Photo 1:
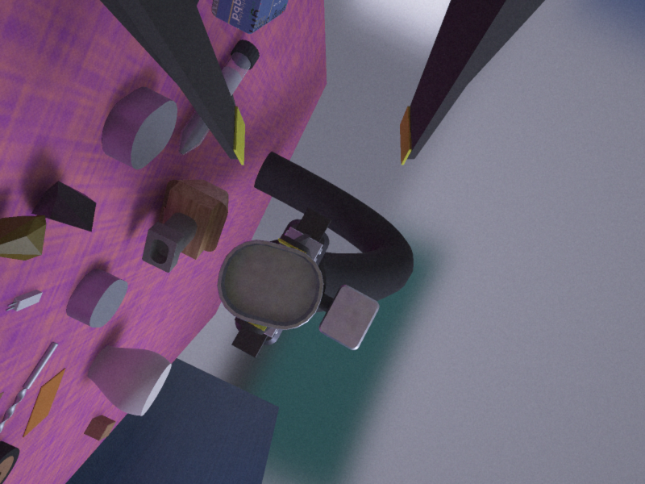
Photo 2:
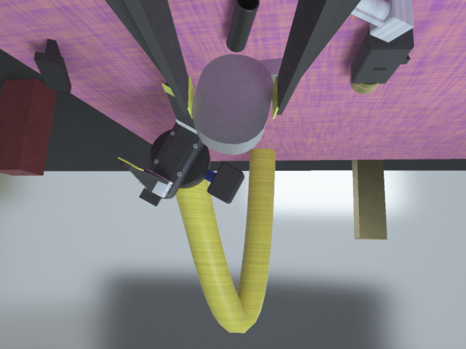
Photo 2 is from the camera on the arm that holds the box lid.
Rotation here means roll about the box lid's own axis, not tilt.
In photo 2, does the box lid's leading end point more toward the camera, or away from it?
Away

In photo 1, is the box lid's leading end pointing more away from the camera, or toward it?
Toward

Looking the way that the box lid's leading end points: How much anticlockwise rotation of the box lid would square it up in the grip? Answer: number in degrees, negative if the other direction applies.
13
